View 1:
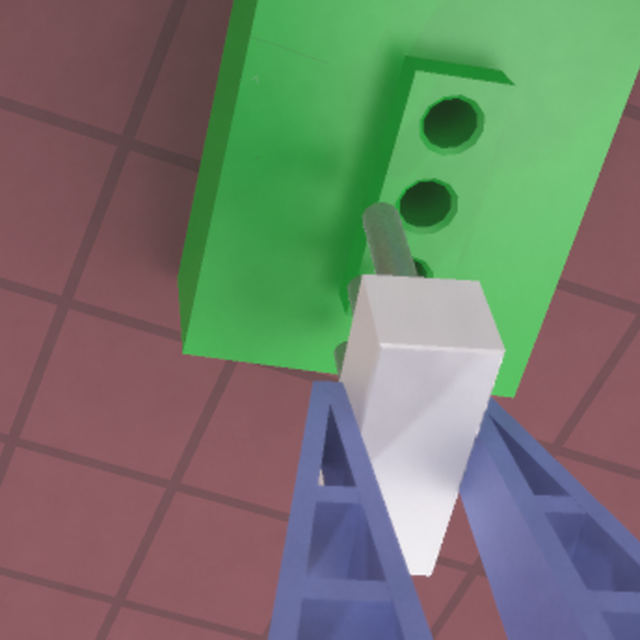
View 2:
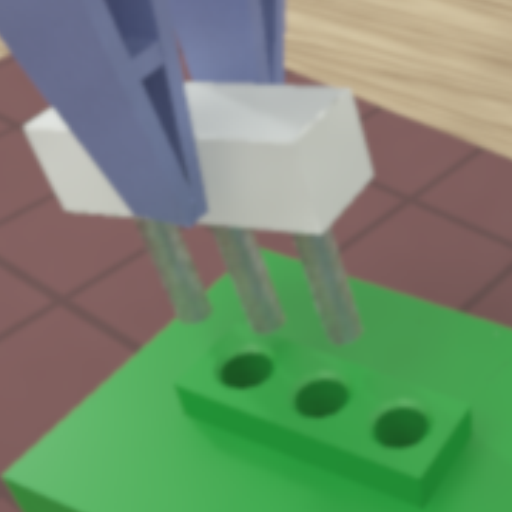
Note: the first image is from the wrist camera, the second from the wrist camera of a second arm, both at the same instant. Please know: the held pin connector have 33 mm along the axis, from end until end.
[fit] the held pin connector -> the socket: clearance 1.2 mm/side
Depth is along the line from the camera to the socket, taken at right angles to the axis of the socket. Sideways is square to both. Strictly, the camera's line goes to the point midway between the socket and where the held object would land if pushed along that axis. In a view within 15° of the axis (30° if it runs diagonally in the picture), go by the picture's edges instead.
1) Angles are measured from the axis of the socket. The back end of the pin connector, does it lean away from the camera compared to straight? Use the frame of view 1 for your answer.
Yes

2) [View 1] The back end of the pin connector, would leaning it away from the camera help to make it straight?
No

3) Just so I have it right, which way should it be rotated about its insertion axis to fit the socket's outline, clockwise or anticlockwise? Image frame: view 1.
Clockwise

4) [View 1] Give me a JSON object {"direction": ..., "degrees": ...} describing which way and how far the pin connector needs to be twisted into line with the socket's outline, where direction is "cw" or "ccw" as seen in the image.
{"direction": "cw", "degrees": 5.9}

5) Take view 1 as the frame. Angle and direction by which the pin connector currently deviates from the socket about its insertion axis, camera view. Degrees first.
5.9° counterclockwise

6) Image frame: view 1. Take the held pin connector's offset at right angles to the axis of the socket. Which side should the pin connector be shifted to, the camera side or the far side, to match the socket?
The camera side, 6.3 mm.

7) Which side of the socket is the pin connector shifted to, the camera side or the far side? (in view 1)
The far side, 6.3 mm.

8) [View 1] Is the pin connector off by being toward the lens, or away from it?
Away from the lens, 6.3 mm.

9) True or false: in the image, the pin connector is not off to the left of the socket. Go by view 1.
False

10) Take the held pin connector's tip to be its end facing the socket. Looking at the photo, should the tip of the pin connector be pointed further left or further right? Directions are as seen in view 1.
It should be pointed further left.

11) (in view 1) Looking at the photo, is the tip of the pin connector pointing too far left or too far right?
It's pointing too far right.

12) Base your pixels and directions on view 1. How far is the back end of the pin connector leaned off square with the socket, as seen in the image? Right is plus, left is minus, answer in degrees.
-5.4°
